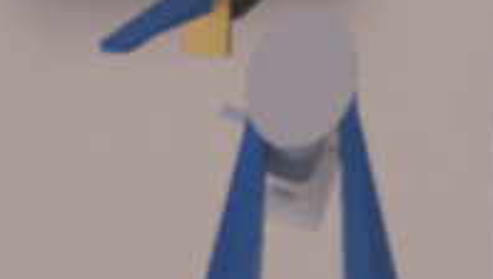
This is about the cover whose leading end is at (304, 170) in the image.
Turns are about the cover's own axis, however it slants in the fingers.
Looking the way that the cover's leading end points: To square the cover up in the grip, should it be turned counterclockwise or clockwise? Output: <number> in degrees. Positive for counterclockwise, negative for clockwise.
19
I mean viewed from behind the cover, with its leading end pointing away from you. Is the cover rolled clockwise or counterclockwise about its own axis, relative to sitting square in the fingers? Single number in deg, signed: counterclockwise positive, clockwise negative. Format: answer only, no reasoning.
-19
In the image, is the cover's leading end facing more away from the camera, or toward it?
Away
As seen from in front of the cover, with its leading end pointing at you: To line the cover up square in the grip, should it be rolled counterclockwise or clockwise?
Clockwise
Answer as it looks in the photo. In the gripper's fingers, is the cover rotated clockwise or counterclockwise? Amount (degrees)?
Clockwise, 19 degrees
